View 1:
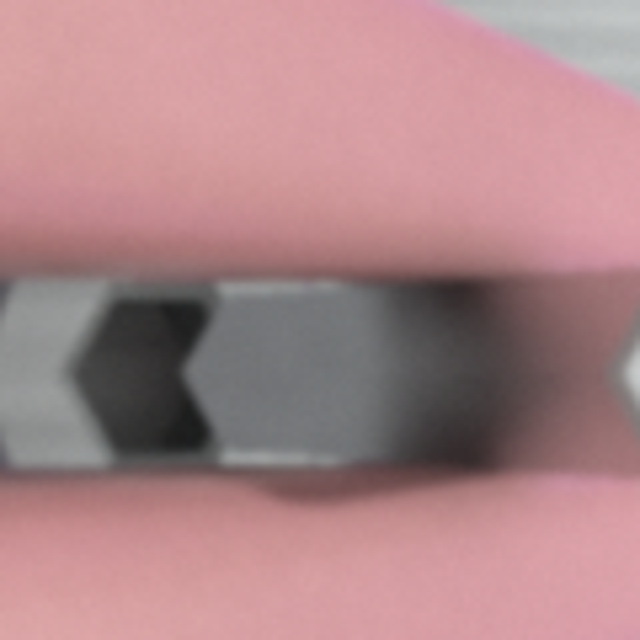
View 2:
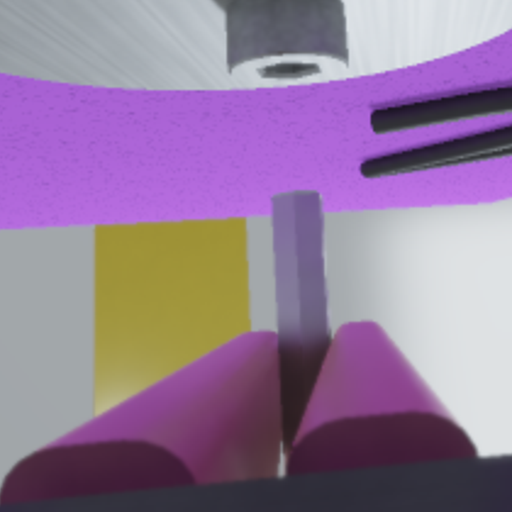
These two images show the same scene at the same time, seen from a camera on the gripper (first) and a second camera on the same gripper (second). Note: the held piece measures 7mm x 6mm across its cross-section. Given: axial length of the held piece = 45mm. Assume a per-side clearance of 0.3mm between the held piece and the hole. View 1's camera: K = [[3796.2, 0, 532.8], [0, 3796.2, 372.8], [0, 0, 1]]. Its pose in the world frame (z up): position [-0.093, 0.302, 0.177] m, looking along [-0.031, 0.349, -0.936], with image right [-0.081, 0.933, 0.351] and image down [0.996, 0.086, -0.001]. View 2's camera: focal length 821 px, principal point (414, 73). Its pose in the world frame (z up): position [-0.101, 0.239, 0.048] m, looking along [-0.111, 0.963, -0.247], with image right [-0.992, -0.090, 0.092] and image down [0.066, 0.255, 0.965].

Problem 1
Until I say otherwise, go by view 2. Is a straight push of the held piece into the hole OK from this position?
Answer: Yes. It's lined up and straight, so push it straight in.
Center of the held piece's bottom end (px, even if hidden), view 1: (266, 373)
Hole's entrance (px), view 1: (162, 376)
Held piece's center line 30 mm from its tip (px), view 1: (537, 373)
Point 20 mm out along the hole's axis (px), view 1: (299, 376)
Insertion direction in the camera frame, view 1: [-0.35, 0.00, 0.94]
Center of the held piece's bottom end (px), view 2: (297, 193)
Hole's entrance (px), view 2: (289, 70)
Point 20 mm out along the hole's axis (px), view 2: (297, 224)
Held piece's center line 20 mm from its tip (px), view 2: (306, 359)
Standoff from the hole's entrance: 16.1 mm
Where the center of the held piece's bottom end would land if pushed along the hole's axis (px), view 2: (290, 70)
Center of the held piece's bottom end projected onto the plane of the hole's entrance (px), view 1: (159, 373)
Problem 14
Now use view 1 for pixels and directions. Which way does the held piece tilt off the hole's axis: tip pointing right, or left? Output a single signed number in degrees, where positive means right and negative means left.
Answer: 0.0
